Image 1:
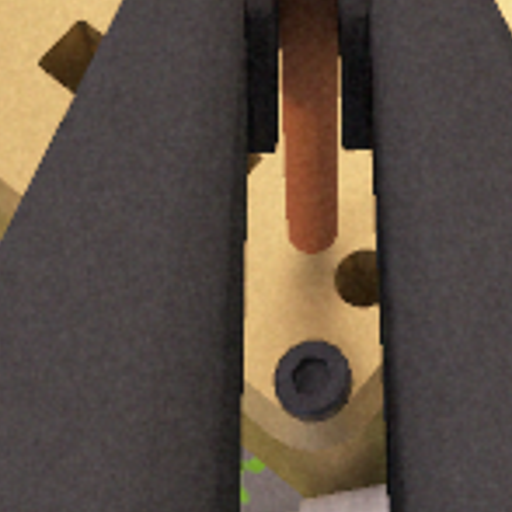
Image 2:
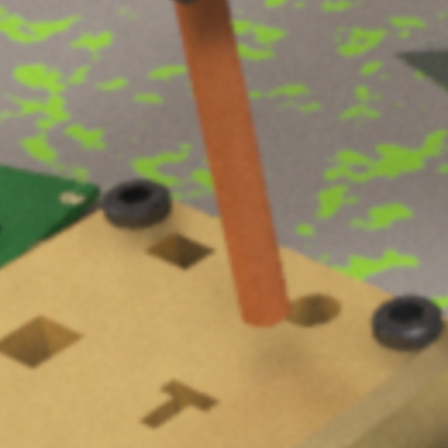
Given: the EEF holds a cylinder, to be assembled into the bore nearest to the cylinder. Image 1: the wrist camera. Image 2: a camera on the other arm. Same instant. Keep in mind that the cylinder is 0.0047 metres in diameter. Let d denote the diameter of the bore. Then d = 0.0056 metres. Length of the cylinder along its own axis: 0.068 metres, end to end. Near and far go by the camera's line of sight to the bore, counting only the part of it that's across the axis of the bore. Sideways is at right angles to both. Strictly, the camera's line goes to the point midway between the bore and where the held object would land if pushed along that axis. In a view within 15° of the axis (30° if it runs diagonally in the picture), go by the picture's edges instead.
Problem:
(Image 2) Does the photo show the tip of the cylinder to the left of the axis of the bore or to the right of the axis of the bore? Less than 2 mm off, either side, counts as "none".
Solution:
left

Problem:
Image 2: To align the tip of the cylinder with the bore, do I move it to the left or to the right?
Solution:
right

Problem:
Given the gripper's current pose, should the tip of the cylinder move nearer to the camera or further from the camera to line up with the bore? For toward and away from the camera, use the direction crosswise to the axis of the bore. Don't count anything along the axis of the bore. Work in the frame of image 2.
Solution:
further

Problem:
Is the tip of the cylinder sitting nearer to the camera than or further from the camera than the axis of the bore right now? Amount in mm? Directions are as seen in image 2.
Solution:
3.7 mm nearer

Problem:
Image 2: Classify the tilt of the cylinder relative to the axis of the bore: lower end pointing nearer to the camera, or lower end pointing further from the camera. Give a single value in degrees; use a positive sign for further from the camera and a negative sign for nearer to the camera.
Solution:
-8

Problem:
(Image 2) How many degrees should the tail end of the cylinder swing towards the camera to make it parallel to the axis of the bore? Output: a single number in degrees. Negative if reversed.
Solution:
8

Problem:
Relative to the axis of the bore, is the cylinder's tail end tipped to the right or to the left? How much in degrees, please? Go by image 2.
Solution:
1 deg left
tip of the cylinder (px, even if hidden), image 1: [312, 231]
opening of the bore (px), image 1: [364, 278]
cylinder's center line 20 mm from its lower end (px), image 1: [310, 130]
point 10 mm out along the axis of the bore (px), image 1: [350, 236]
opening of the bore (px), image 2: [312, 310]
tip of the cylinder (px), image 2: [267, 317]
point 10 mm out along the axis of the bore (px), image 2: [298, 226]
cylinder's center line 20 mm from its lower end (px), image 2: [227, 128]
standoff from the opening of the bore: 2.7 mm
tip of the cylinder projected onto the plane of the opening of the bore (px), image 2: [271, 339]
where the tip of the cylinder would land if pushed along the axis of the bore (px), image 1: [316, 242]

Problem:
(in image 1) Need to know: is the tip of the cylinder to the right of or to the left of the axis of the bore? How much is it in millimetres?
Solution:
3.0 mm left
